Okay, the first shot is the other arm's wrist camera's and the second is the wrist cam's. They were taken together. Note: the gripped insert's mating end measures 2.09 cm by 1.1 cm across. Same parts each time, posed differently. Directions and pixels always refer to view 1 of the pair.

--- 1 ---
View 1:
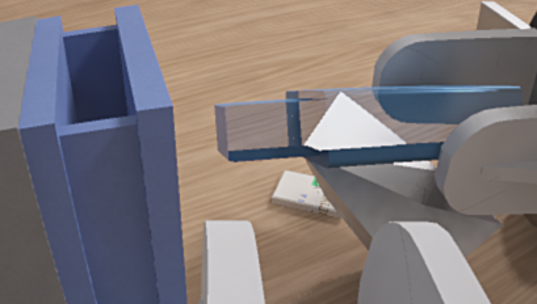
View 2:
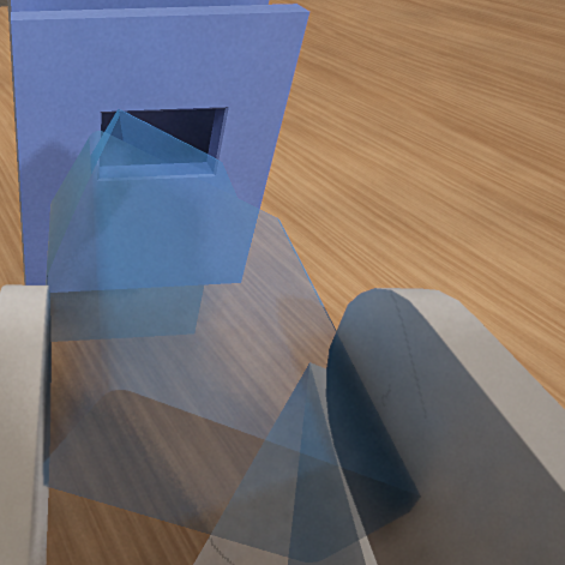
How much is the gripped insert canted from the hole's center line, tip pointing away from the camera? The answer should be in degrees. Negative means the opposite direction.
4

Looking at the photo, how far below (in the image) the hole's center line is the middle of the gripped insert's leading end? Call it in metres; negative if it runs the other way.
-0.0007

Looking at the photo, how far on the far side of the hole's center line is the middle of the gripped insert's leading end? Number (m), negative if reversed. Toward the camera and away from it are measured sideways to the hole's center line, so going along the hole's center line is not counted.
-0.0055

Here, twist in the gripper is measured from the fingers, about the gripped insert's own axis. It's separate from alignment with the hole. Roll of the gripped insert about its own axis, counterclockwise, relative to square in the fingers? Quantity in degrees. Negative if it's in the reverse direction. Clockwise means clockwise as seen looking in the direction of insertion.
-27

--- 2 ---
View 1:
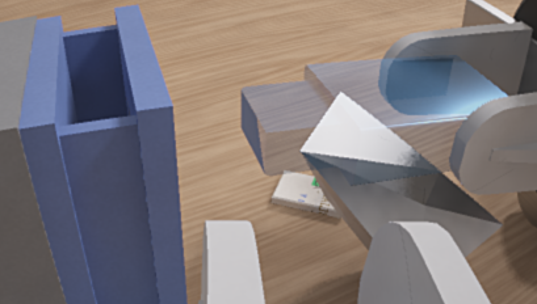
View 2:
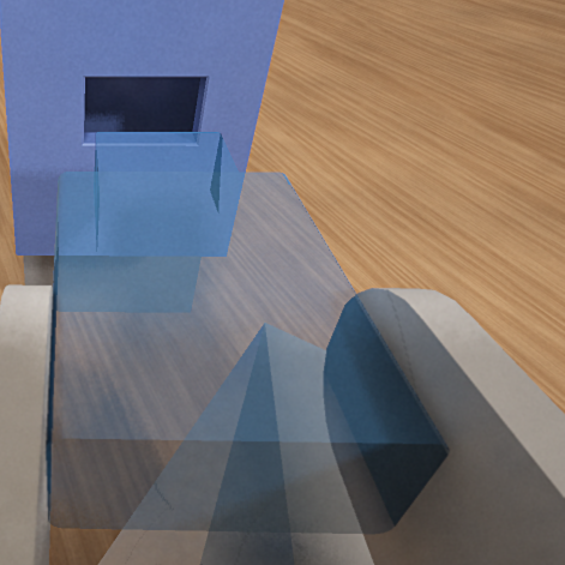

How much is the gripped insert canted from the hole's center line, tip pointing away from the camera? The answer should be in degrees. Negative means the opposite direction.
0

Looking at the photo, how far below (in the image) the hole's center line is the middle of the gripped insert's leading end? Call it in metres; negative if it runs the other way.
0.0000

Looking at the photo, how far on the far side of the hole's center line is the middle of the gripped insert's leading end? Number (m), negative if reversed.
0.0000

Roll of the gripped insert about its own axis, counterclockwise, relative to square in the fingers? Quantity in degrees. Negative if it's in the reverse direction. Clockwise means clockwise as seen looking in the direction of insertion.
0

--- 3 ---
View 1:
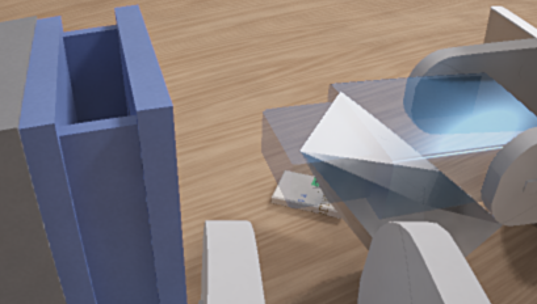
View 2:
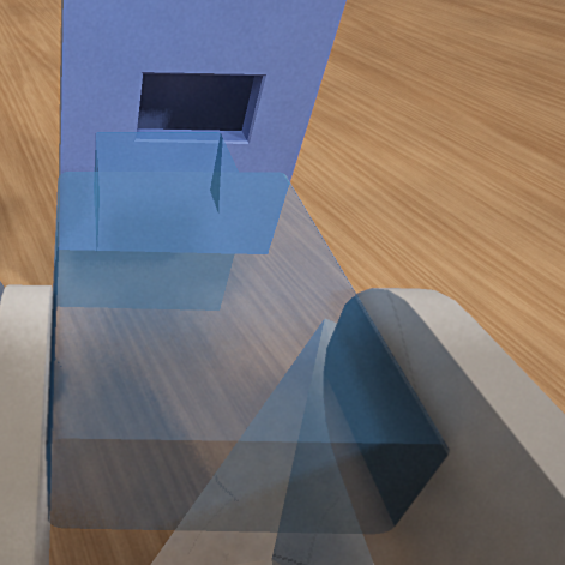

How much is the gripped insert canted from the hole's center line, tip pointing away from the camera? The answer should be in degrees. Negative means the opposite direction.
0

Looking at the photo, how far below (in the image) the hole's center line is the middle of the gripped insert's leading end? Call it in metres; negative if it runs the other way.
0.0065

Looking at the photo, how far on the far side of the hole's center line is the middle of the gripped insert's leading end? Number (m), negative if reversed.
-0.0093

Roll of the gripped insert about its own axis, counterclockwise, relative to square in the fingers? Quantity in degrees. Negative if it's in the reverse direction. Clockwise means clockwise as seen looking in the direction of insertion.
0

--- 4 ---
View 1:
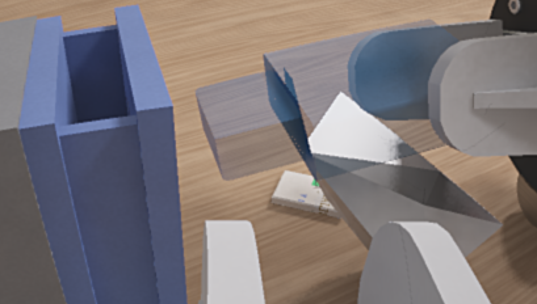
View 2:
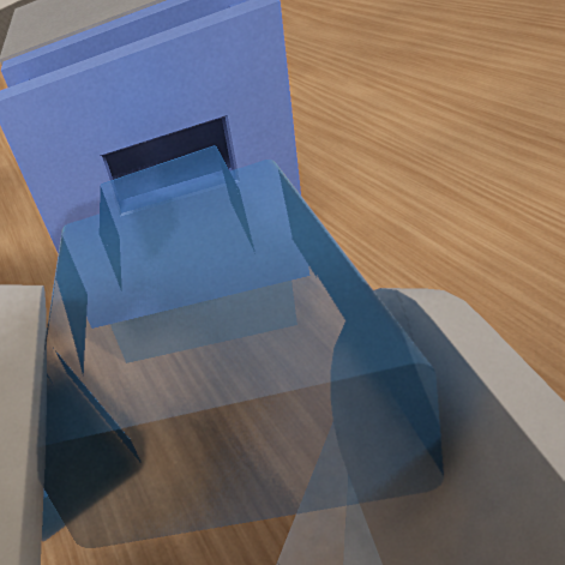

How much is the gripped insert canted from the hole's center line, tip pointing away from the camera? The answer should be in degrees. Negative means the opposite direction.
5

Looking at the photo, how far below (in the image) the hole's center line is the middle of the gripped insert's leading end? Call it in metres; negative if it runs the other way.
-0.0005

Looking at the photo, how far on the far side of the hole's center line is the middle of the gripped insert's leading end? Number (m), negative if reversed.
-0.0026

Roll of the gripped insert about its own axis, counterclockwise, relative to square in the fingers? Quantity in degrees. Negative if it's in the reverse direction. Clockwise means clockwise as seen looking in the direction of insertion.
21

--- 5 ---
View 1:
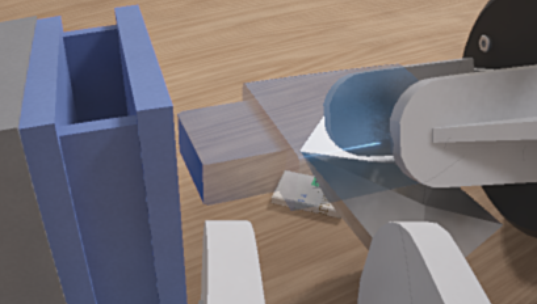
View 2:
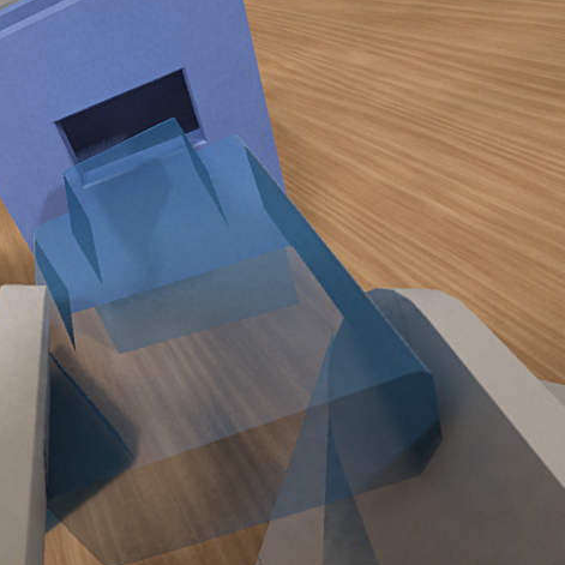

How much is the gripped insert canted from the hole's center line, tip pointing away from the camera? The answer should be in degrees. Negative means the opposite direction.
-5

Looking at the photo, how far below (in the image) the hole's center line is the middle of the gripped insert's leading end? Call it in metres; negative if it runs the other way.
0.0042

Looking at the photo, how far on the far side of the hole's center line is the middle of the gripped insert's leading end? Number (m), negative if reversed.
0.0004

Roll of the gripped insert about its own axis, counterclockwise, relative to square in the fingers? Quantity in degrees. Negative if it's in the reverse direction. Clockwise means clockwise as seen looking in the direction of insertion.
27
